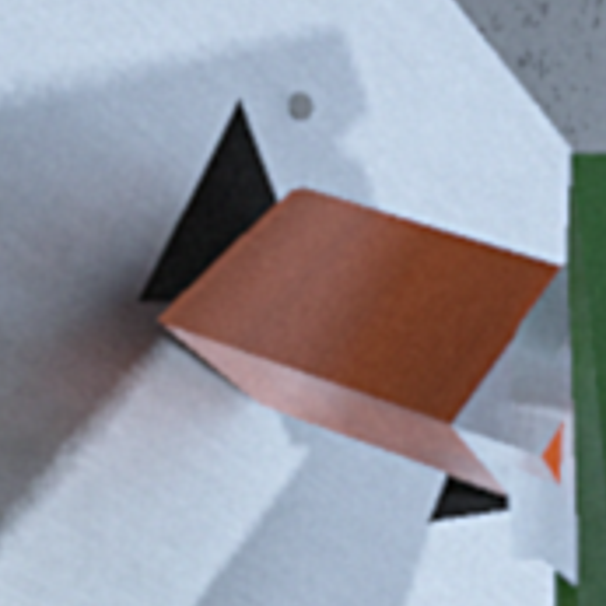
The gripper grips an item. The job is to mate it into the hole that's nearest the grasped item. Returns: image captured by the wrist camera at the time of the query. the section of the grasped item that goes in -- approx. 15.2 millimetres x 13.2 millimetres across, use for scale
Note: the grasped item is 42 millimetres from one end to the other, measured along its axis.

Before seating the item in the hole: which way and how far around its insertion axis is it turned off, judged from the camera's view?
clockwise 24°
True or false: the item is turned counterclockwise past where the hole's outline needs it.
False
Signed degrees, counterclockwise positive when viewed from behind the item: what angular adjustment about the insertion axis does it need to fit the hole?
+24
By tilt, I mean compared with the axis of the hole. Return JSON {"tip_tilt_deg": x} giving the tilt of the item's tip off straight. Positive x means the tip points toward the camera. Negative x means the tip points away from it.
{"tip_tilt_deg": 17}
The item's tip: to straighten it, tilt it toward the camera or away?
Away, by 17°.
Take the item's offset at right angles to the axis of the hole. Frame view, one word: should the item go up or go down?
up
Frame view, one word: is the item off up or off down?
down
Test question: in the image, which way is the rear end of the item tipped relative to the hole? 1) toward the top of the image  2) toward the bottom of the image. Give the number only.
2
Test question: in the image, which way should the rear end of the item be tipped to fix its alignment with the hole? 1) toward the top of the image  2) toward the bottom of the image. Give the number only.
1
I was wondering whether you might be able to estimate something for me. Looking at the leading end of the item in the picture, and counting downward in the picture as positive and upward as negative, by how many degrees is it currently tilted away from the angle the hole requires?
-16°
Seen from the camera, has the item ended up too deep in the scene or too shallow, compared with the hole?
Too shallow
